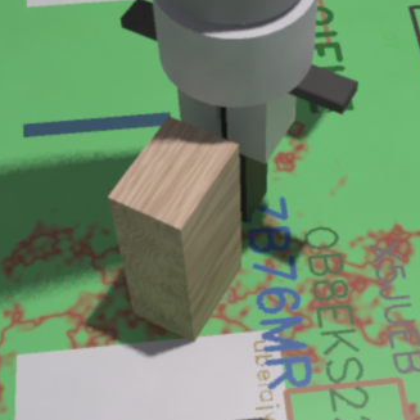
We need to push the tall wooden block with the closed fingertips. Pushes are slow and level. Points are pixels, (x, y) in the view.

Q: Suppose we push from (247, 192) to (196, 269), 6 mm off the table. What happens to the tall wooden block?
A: It slides along with almost no turn.
